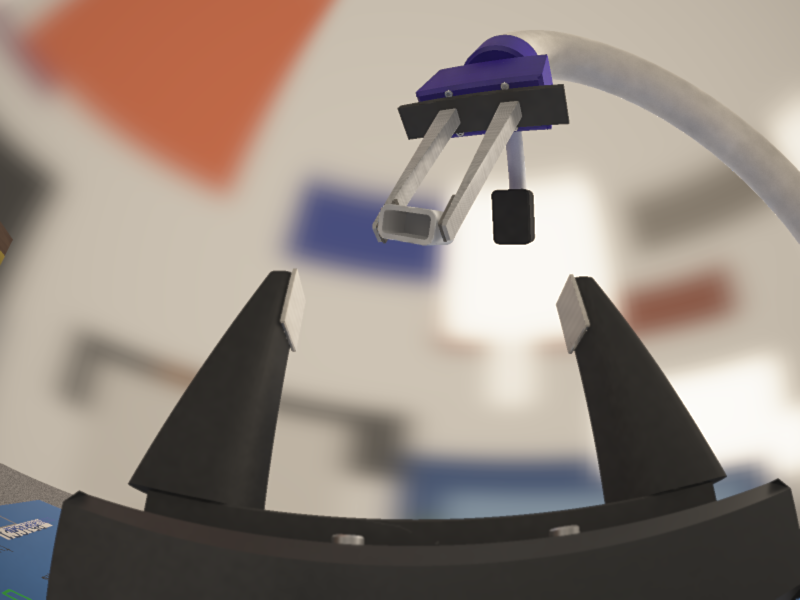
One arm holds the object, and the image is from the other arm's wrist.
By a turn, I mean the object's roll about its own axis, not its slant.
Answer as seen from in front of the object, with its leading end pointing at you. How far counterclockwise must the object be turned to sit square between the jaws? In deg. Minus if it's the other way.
10
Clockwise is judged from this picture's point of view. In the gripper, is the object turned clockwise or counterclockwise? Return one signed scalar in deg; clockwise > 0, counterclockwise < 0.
10
